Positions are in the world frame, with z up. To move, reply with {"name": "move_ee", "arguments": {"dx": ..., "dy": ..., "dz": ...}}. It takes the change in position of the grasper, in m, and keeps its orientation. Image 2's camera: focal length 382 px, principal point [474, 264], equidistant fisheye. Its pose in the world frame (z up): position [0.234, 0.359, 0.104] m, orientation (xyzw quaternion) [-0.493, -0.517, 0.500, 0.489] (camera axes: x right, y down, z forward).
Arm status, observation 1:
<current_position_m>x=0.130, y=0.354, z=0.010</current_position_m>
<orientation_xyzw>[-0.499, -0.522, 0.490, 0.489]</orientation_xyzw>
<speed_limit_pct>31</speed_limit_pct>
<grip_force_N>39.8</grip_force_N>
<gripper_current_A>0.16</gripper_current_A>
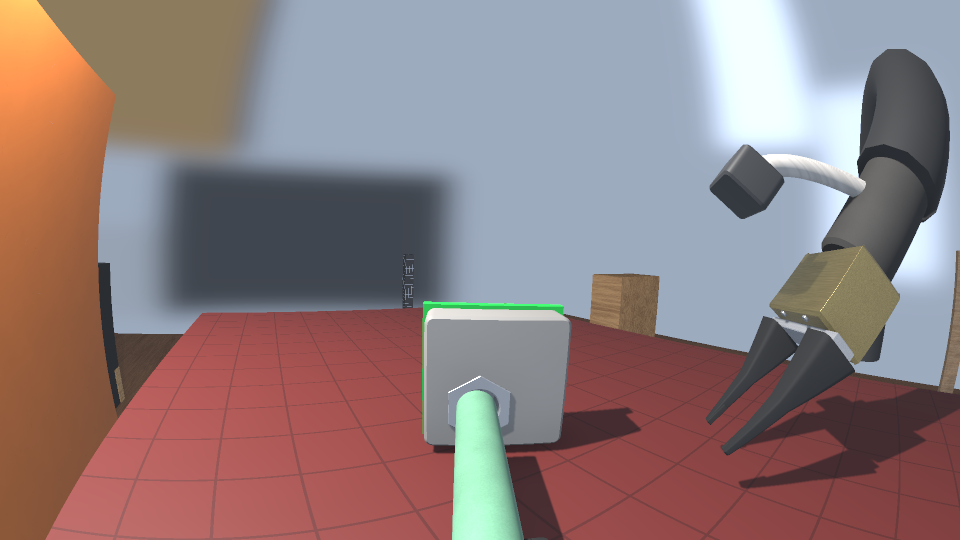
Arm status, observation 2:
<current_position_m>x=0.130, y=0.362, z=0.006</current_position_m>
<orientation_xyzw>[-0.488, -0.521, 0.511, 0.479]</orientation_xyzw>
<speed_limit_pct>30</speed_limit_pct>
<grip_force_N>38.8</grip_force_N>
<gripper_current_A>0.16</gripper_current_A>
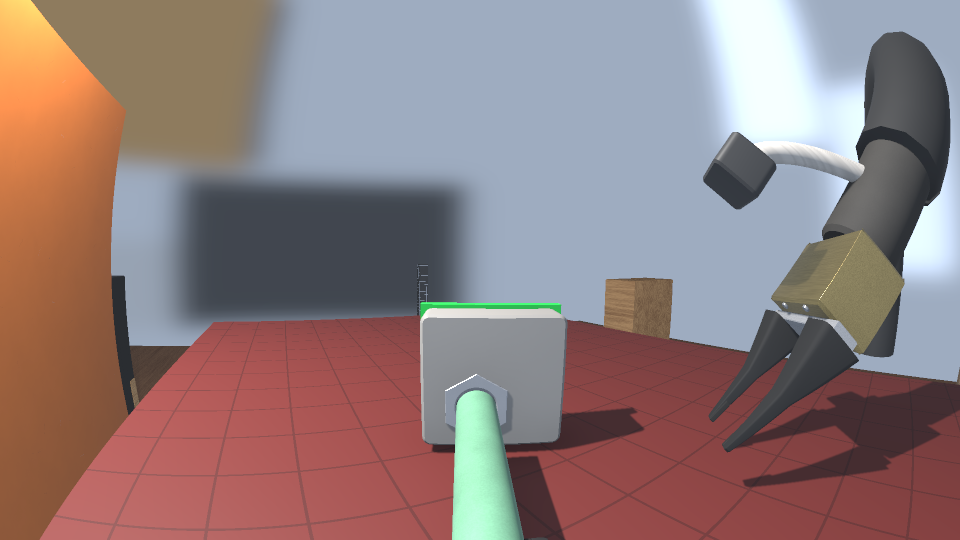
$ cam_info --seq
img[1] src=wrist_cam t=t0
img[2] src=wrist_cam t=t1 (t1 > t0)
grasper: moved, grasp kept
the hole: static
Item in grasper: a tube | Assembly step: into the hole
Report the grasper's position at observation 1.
x=0.130, y=0.354, z=0.010

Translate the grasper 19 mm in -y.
{"name": "move_ee", "arguments": {"dx": 0.000, "dy": -0.019, "dz": 0.000}}

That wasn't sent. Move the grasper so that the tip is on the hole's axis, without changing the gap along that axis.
{"name": "move_ee", "arguments": {"dx": 0.000, "dy": 0.000, "dz": -0.004}}
